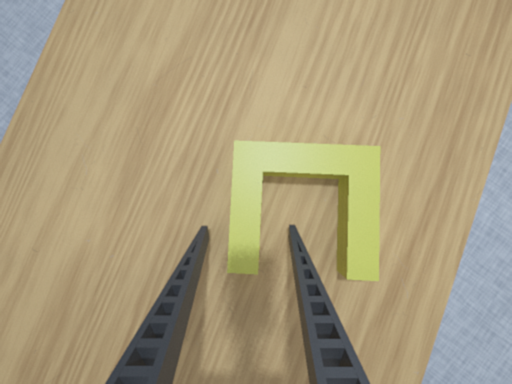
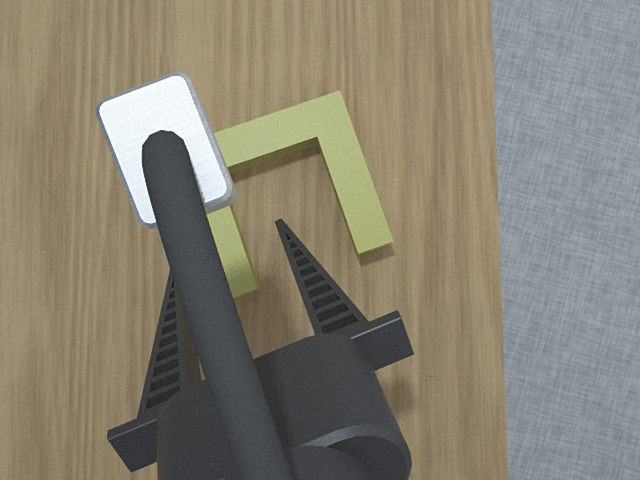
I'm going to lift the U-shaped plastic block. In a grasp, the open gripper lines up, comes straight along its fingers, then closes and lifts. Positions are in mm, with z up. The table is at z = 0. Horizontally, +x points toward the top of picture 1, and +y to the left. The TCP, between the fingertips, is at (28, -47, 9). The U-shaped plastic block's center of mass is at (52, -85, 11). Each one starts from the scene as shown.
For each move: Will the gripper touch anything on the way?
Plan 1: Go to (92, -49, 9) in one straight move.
Yes.
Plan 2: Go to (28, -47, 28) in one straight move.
No.
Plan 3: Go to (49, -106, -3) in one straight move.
Yes.
